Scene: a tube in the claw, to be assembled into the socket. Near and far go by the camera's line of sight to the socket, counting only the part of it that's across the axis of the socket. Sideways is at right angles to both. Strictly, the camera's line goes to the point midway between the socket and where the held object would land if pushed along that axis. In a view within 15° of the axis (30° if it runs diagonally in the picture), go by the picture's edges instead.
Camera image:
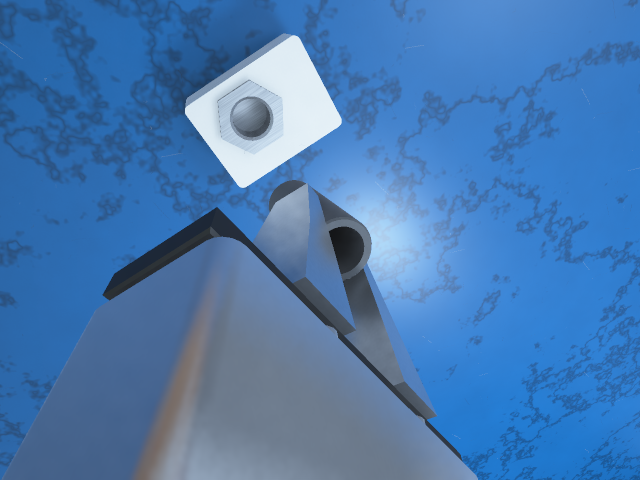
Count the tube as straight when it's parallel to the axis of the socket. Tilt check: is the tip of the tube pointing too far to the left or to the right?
left

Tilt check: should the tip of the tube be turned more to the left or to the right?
right

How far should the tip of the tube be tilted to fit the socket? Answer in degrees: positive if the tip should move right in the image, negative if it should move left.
+6°

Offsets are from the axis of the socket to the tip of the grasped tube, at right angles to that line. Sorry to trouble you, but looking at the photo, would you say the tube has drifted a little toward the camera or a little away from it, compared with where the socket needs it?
away

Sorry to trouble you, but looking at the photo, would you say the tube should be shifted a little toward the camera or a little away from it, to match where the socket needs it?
toward

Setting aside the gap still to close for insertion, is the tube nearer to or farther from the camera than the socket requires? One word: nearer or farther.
farther

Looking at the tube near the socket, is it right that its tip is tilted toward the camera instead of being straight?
No

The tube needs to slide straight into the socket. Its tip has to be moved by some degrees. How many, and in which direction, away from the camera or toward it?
6 degrees, toward the camera.

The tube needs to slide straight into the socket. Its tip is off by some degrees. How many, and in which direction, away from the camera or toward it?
6 degrees, away from the camera.
